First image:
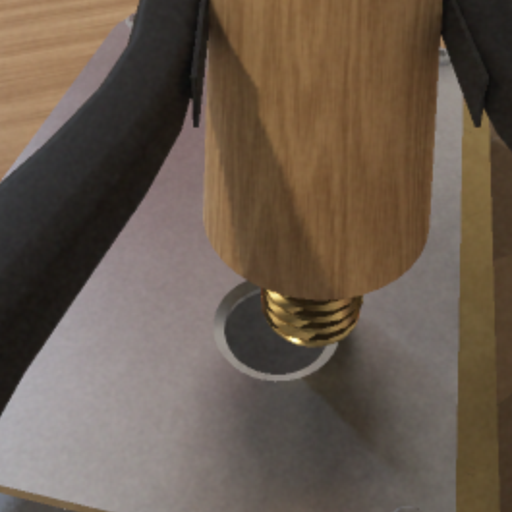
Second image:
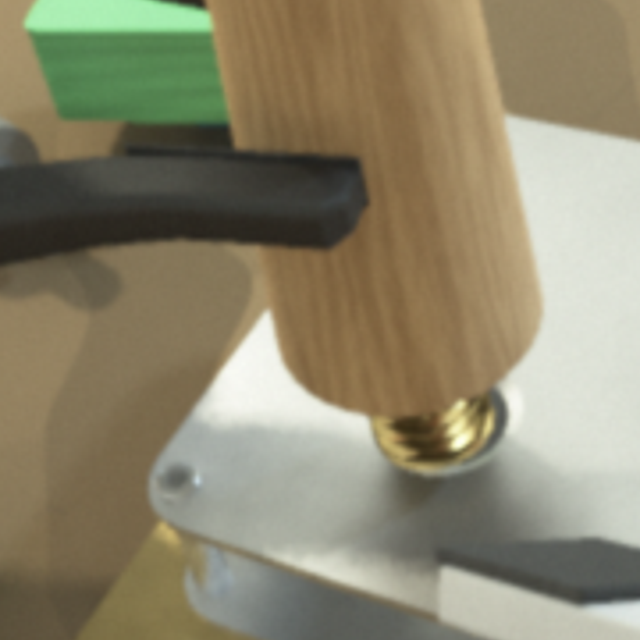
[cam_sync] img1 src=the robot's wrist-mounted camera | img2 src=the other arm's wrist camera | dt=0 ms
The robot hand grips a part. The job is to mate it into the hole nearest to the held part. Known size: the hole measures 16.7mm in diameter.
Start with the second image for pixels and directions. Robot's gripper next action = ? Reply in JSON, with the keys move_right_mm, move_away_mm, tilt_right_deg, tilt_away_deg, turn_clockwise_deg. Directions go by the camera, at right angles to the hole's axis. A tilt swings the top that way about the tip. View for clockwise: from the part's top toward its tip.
{"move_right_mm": 1.9, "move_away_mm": 5.0, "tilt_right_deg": 0, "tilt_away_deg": 0, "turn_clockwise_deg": 0}
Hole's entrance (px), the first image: (276, 324)
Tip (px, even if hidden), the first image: (311, 306)
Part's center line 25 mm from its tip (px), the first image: (316, 185)
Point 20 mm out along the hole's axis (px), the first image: (278, 231)
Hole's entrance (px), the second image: (445, 413)
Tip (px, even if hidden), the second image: (432, 425)
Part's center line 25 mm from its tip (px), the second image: (403, 287)
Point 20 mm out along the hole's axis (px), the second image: (423, 306)
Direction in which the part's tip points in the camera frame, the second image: [0.13, 0.76, 0.63]
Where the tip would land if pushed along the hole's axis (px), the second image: (437, 445)
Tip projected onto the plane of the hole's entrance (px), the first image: (310, 323)

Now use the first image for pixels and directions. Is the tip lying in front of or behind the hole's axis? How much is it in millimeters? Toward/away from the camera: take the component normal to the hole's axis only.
0.5 mm behind

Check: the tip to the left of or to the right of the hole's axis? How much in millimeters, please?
5.4 mm right
